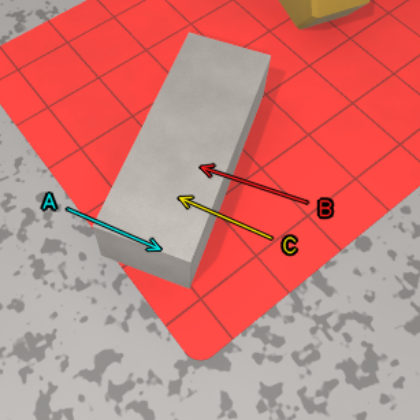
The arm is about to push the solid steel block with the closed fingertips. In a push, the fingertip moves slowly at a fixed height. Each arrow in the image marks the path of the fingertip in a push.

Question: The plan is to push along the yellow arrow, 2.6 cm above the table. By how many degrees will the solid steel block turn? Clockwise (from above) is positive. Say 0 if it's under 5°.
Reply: 34
